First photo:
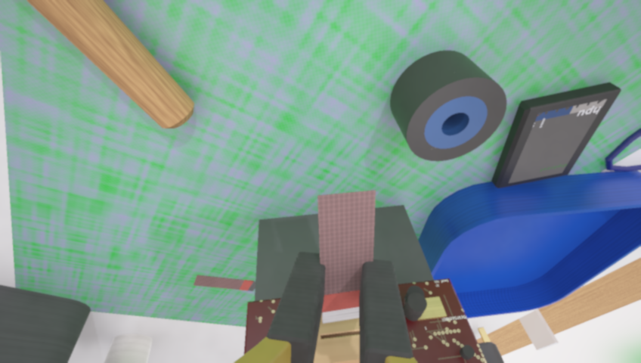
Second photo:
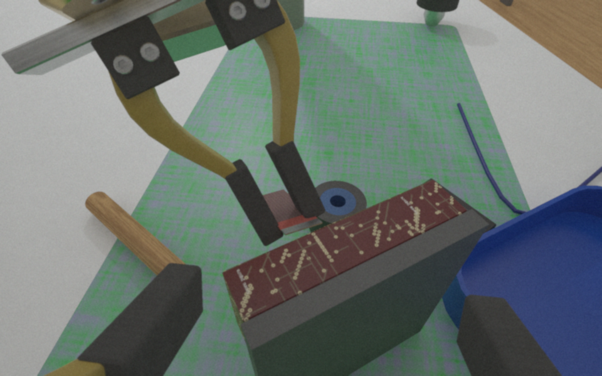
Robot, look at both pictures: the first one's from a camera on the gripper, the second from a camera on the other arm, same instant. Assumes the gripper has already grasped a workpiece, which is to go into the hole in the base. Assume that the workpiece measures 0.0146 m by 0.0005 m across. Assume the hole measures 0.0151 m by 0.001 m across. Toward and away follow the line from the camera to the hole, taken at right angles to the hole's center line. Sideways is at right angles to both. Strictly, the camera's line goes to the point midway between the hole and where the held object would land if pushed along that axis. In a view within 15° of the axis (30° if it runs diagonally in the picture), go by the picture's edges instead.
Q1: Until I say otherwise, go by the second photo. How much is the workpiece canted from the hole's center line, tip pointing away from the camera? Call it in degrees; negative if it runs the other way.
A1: -25

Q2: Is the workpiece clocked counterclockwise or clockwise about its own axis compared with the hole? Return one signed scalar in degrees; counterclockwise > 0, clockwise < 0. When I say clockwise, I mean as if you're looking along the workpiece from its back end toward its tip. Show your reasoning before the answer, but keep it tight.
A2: Across its tip, its midline runs from (285, 234) to (322, 222)
Matched to the hole, that would run from (285, 236) to (321, 221)
So it's rolled about 4° counterclockwise
So: +4

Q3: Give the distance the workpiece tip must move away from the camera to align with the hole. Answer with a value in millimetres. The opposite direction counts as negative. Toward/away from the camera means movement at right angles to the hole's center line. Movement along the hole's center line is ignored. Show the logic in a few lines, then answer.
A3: The second photo: tip at (304, 228), hole at (314, 243)
The first photo: tip at (347, 318), hole at (344, 333)
Let g be the gap along the axis, d the offset away from the second photo's camera, and s the offset to the right in the second photo
s ≈ 0.0 mm
In the second photo it looks 6.3 mm out along the axis: 0.88 g - 0.47 d = 6.3
In the first photo it looks 4.0 mm out along the axis: 0.28 g + 0.96 d - 0.07 s = 4.0
Solving: g = 8.1 mm, d = 1.8 mm
So: -1.8

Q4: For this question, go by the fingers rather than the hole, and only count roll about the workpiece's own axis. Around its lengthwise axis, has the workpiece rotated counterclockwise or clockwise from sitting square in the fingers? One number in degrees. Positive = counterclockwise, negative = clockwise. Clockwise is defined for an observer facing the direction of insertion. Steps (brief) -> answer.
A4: Across its tip, its midline runs from (285, 234) to (322, 222)
Square in the fingers, that would run from (287, 239) to (320, 218)
So it's rolled about 17° counterclockwise
So: +17
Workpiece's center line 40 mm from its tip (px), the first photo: (346, 192)
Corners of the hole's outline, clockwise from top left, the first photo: (320, 335), (368, 329), (369, 332), (320, 338)
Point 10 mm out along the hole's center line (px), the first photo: (346, 322)
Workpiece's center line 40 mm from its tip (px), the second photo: (268, 193)
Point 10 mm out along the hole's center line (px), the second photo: (300, 222)
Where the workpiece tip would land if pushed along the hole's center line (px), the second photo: (315, 245)
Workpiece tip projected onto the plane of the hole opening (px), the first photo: (346, 328)

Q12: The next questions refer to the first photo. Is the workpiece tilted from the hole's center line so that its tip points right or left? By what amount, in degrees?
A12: Right, 5°

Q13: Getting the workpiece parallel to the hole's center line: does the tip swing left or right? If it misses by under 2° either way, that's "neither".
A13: Left
